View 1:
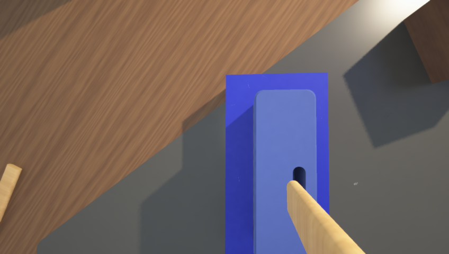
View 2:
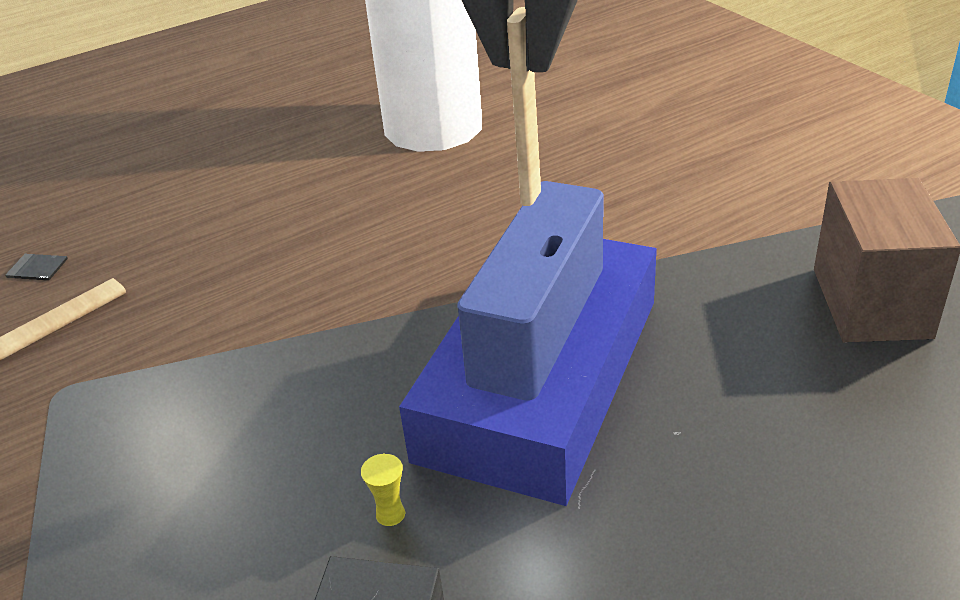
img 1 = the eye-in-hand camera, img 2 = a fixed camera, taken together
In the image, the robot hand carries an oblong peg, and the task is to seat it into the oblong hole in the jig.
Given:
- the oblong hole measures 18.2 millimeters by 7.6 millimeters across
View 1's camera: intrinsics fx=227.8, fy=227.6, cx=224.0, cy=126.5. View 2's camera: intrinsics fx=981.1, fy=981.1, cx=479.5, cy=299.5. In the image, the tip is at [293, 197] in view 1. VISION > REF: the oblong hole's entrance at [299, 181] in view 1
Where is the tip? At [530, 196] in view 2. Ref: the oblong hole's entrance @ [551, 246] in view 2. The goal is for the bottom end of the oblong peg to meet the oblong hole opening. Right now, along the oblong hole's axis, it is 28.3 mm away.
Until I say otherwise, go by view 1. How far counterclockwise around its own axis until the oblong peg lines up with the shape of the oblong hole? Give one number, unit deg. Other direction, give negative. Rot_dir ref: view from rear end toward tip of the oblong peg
-1
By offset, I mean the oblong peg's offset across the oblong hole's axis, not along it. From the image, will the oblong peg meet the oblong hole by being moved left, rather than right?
No
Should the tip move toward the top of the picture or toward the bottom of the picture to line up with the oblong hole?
up
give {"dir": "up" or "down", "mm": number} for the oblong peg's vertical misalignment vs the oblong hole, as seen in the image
{"dir": "down", "mm": 2.2}
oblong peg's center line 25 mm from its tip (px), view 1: [305, 216]
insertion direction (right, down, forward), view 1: [0.11, 0.03, 0.99]
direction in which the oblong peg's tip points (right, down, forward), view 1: [0.13, 0.04, 0.99]
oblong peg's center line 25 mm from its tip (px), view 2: [527, 150]
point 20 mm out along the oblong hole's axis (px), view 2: [550, 211]
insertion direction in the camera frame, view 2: [0.07, 0.78, 0.63]
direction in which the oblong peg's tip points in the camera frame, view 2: [0.09, 0.78, 0.62]
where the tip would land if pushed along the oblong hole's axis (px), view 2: [533, 245]
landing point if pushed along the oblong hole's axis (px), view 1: [284, 185]
